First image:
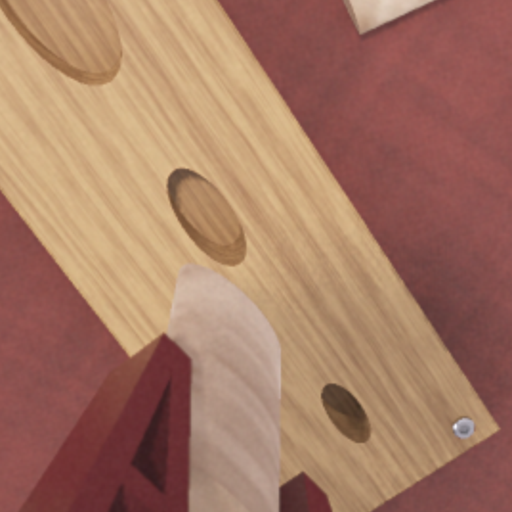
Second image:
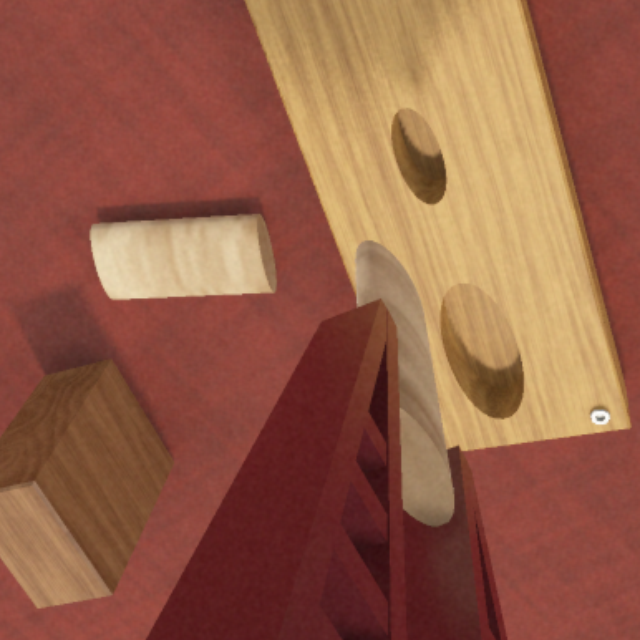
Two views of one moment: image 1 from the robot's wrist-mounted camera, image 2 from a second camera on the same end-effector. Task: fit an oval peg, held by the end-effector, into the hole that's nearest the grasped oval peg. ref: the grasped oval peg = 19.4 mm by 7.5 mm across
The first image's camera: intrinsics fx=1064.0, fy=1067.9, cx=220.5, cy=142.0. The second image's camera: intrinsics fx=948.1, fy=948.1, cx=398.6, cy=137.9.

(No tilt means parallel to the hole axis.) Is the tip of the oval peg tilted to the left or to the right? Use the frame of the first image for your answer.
The tip is tilted to the right.
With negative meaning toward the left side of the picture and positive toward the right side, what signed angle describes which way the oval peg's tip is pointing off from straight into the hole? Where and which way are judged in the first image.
+11°
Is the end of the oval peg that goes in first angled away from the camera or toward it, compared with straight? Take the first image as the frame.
toward
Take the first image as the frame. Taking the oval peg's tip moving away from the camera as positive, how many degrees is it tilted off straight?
-5°
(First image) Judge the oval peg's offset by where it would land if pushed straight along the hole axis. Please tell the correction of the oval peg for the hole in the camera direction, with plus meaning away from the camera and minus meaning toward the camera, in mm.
+2 mm
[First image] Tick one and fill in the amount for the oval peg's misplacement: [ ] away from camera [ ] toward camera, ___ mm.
Toward camera, 2 mm
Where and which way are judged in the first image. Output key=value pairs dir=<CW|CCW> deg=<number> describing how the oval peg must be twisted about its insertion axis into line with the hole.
dir=CW deg=7
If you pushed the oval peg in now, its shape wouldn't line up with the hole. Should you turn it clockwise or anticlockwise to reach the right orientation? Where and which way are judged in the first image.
Turn it clockwise.
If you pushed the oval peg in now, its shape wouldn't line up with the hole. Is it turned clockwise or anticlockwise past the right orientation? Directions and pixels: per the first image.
It's turned anticlockwise past it.
